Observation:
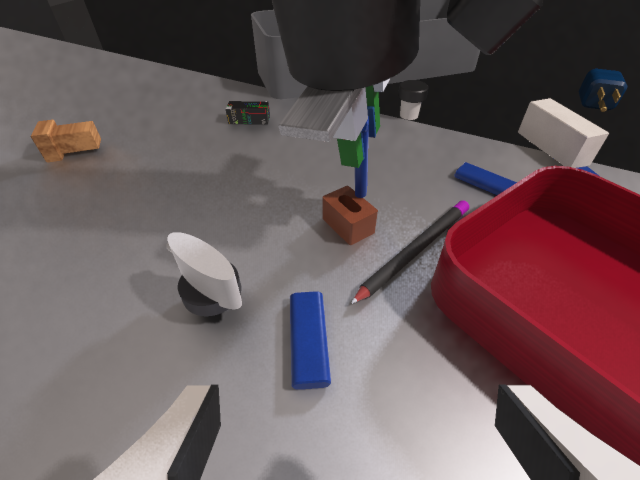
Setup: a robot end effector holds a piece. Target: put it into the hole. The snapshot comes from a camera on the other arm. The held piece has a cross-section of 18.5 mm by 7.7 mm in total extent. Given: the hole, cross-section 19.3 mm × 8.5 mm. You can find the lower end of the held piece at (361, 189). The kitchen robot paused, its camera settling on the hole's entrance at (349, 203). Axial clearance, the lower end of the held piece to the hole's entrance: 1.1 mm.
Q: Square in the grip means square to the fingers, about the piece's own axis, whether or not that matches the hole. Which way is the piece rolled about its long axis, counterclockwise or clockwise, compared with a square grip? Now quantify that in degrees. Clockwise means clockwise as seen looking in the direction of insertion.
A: counterclockwise, 16°
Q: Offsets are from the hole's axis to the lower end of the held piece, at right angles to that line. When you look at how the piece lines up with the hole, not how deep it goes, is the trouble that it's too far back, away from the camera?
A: Yes
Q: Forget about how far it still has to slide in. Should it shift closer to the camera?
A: Yes
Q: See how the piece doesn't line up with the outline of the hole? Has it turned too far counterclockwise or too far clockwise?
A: clockwise
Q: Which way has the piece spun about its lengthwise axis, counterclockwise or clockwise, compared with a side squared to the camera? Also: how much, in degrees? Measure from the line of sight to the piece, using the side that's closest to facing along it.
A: clockwise, 4°
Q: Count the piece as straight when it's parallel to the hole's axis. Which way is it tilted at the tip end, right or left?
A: right
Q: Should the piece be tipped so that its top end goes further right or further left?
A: right
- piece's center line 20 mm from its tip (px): (361, 165)
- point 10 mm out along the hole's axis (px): (350, 191)
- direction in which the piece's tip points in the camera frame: [0.08, 0.63, 0.77]
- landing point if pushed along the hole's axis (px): (361, 190)
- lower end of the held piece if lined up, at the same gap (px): (349, 202)
